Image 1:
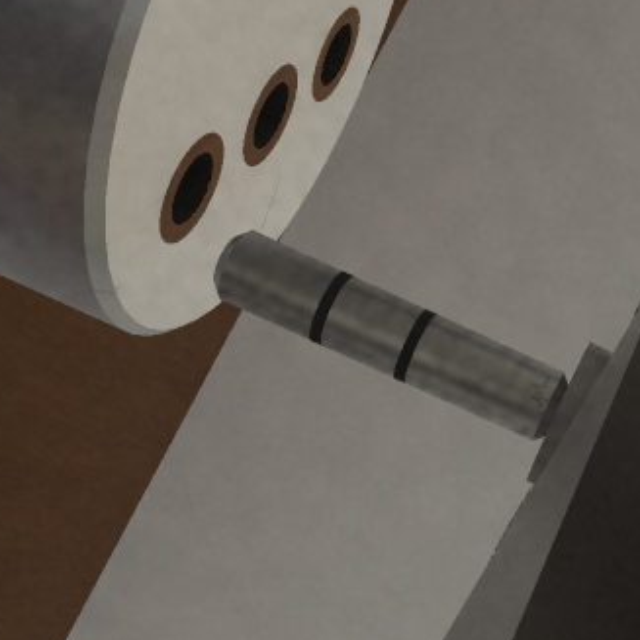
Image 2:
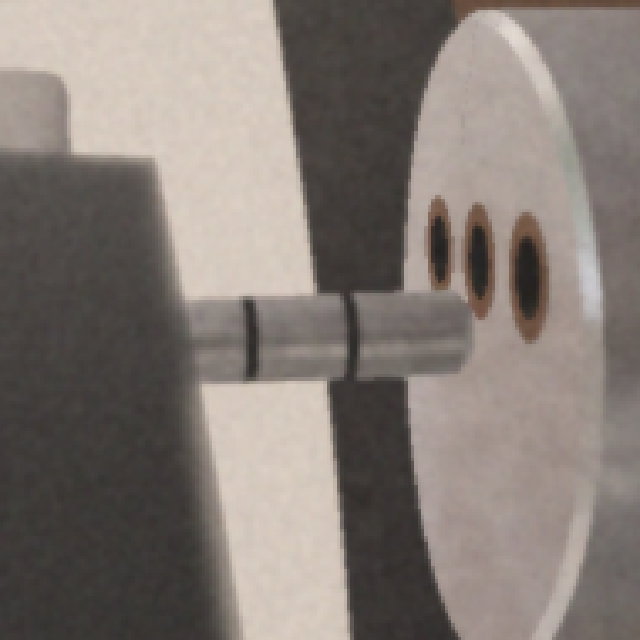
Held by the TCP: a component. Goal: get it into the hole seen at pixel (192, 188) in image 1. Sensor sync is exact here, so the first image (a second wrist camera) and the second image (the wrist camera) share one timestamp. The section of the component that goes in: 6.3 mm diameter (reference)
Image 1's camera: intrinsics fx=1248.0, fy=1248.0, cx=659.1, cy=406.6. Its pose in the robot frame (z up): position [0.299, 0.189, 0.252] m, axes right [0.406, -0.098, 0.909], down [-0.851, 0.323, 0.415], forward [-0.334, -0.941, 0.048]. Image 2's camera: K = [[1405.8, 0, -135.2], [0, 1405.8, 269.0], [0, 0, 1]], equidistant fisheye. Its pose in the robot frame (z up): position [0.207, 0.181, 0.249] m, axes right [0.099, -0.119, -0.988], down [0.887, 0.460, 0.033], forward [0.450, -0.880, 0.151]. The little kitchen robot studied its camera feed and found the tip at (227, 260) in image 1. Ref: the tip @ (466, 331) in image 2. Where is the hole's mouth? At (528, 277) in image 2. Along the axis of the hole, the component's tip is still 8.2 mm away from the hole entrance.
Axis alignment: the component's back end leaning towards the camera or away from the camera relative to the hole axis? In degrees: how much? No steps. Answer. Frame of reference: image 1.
0°

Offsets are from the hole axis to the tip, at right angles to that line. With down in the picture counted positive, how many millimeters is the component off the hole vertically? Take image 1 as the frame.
4.4 mm

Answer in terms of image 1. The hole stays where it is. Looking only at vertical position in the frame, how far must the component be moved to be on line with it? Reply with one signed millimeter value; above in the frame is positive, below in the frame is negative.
+4.4 mm

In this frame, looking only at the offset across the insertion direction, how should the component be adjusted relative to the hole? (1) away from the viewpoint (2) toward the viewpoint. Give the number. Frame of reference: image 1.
1

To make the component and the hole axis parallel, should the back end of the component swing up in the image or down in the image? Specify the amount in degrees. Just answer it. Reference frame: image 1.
0°

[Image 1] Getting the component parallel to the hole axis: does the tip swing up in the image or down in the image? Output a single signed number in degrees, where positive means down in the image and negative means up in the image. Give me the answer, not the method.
0
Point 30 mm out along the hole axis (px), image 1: (498, 328)
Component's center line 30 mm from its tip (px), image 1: (558, 411)
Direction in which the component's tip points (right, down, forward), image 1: [-0.91, -0.42, -0.05]
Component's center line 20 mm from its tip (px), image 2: (207, 341)
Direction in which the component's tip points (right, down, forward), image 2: [0.99, -0.03, -0.15]
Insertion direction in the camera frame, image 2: [0.99, -0.03, -0.15]
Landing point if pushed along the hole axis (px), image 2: (566, 327)
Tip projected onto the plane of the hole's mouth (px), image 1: (134, 218)

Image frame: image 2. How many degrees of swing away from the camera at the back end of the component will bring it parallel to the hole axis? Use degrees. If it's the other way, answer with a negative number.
0

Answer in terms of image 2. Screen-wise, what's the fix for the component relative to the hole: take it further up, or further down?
Take it further up on the screen.

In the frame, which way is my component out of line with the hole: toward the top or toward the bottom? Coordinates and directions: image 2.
bottom
